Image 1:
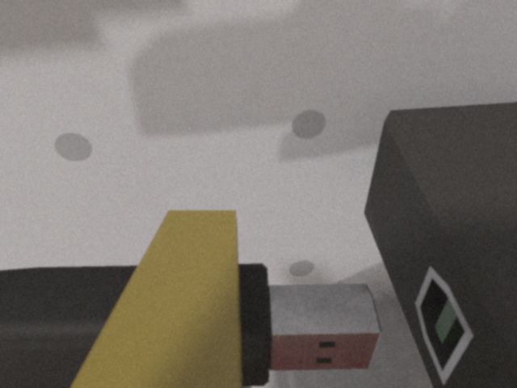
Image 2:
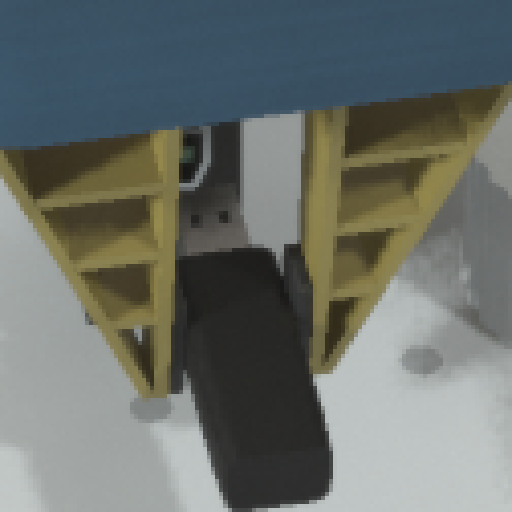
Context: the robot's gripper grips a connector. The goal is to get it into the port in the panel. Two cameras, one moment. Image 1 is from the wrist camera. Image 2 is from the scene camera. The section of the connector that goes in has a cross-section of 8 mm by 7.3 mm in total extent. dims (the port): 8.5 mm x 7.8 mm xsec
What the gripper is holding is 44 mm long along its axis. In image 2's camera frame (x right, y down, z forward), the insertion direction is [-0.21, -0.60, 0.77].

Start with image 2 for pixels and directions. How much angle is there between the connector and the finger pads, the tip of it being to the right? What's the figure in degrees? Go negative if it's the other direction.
0
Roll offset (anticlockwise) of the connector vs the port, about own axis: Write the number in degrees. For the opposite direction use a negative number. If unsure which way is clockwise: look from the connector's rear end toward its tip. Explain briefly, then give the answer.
Across its tip, its midline runs from (168, 211) to (231, 202)
Matched to the port, that would run from (168, 211) to (231, 202)
So it's rolled about 0°
=> 0
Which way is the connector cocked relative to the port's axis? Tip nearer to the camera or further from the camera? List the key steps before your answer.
If it were straight, the connector would be seen about 42° from end-on
It's seen about 48° from end-on
Its rear end leans 48 - 42 = 6° further from the camera, so its tip points nearer to the camera
=> nearer
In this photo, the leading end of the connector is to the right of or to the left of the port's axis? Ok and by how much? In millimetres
right, 1.9 mm
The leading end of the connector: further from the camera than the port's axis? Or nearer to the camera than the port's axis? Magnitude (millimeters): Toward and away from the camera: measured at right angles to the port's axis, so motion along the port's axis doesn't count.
further, 2.6 mm
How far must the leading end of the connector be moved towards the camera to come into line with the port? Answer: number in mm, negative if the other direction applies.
+2.6
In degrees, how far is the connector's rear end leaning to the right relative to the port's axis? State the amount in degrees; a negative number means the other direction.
-1
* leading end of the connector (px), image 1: (369, 323)
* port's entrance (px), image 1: (439, 321)
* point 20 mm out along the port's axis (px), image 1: (262, 339)
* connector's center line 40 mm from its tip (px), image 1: (28, 329)
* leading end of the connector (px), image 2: (200, 206)
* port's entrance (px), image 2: (169, 161)
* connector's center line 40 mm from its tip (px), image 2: (271, 451)
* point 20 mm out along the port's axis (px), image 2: (202, 265)
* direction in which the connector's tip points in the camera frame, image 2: [-0.21, -0.67, 0.71]
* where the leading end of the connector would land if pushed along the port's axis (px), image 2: (188, 171)
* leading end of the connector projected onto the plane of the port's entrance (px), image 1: (426, 317)
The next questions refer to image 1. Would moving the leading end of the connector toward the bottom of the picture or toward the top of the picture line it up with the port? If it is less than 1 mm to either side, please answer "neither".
neither
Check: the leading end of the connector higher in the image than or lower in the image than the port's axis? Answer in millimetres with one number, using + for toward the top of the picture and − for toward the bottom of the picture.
+0.6
